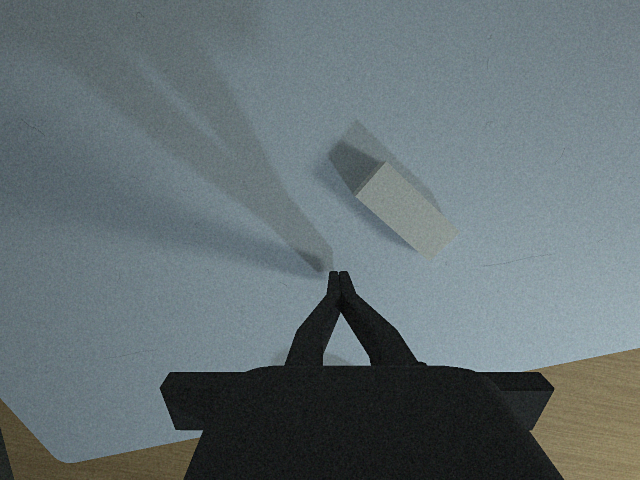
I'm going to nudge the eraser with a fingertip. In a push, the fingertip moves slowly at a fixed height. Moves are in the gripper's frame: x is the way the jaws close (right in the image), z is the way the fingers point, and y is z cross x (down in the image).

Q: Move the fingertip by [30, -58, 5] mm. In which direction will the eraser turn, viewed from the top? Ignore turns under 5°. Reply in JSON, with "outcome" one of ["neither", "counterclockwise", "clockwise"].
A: {"outcome": "clockwise"}

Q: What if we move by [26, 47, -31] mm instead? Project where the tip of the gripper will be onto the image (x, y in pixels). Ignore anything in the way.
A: [390, 388]
